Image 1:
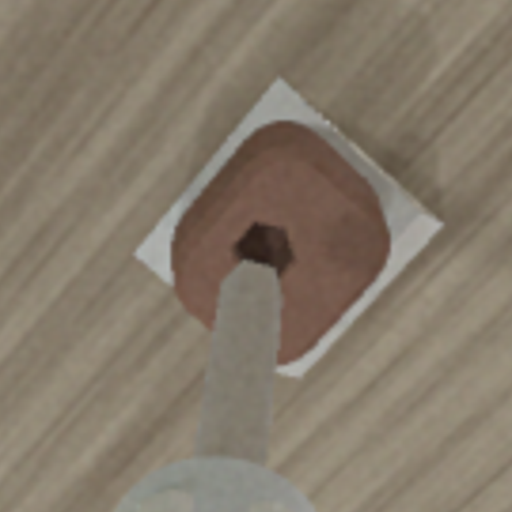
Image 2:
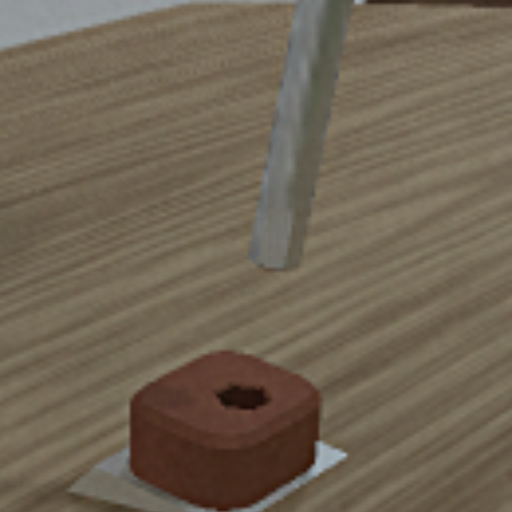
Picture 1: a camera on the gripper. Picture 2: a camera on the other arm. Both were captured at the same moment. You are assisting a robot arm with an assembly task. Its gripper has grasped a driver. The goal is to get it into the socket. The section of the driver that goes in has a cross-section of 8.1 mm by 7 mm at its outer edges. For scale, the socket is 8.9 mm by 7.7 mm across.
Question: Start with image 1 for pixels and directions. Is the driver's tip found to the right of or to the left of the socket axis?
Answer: left

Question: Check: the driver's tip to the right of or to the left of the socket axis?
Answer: left

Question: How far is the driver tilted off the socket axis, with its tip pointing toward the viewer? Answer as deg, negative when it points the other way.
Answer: 4

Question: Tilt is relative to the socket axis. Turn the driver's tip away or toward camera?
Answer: away

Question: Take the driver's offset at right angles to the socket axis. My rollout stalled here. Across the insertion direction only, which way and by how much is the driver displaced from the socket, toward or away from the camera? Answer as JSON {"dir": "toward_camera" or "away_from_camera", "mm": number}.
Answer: {"dir": "toward_camera", "mm": 5}

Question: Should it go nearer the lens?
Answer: No
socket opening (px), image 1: (263, 254)
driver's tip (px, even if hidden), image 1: (252, 287)
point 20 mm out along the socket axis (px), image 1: (271, 306)
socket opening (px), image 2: (243, 395)
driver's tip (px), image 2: (273, 264)
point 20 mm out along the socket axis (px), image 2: (251, 282)
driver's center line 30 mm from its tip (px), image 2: (310, 73)
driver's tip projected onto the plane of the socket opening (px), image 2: (262, 409)
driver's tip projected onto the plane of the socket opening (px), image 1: (244, 221)

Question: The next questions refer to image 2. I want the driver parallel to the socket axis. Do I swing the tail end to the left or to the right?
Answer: left

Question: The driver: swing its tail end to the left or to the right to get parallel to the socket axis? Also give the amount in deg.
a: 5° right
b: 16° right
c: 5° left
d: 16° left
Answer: c

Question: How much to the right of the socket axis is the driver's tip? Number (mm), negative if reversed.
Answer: 3

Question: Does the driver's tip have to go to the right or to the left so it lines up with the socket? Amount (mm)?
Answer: left, 3 mm

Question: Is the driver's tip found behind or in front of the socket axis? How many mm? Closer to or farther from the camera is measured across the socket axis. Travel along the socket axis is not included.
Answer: in front, 4 mm

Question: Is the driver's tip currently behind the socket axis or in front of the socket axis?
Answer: in front
